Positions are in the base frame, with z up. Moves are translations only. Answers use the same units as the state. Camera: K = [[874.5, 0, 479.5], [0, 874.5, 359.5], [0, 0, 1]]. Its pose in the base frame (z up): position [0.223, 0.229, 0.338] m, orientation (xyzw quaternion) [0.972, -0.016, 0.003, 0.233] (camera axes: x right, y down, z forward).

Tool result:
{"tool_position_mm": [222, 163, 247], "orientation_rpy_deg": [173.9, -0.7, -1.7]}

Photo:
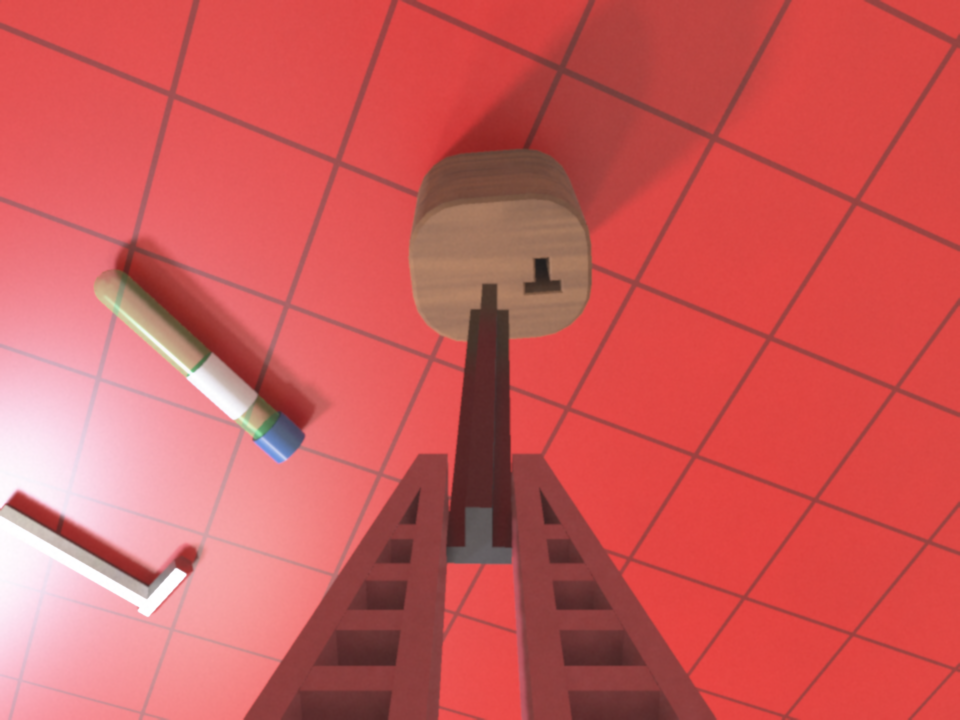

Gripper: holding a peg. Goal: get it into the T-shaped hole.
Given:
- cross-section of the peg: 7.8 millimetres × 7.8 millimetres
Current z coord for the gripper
247
